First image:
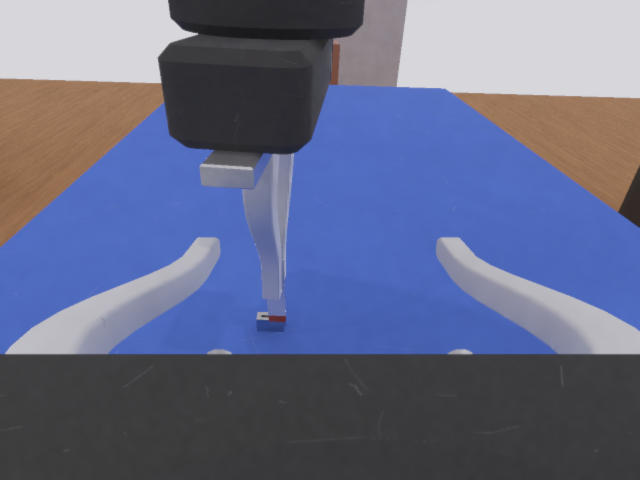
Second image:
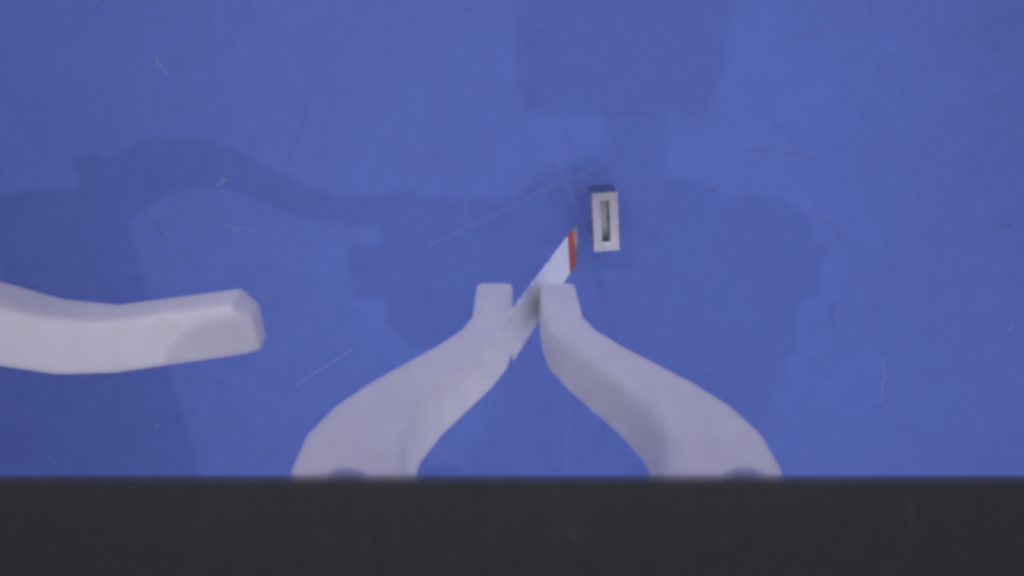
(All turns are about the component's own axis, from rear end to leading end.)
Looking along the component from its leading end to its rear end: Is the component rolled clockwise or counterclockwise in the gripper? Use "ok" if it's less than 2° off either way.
clockwise
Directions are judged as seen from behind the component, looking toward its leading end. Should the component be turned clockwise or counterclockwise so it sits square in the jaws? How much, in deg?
clockwise, 5°
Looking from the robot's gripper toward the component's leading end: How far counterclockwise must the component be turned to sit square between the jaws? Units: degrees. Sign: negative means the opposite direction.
-5
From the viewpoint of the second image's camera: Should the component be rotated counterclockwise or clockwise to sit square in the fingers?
clockwise
